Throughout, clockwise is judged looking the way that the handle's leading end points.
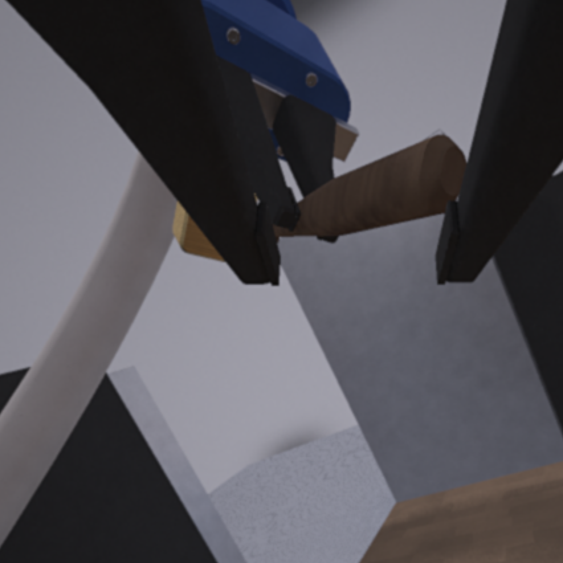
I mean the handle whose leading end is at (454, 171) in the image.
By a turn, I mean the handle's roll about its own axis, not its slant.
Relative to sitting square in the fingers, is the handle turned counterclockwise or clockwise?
Counterclockwise
